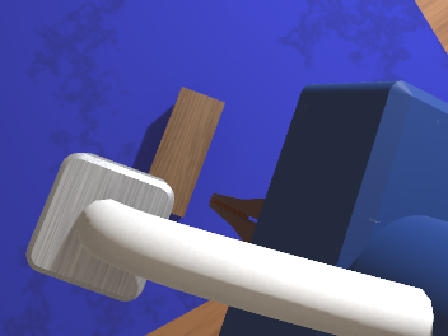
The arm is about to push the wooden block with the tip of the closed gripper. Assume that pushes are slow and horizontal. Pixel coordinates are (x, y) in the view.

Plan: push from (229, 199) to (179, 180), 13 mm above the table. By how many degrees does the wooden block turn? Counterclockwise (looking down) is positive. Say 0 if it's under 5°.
-16
